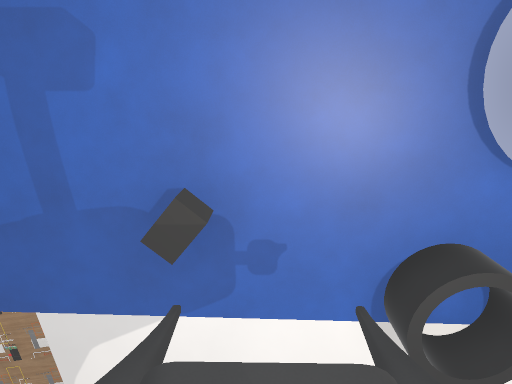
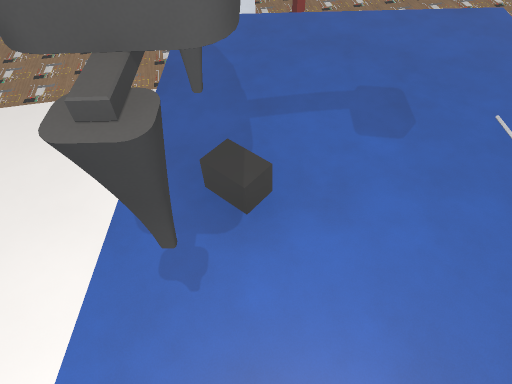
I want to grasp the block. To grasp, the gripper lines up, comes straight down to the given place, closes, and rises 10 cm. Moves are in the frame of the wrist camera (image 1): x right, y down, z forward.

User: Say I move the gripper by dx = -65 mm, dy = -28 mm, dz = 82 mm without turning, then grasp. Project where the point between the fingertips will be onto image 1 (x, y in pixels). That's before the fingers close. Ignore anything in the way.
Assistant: (178, 234)

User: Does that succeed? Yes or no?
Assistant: Yes

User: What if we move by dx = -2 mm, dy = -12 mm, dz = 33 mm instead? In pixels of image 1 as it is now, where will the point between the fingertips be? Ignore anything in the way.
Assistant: (262, 271)

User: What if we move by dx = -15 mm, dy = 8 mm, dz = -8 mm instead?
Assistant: (237, 332)

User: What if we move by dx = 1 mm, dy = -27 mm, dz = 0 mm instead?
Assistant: (269, 257)

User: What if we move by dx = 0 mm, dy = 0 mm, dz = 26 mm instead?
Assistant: (266, 294)
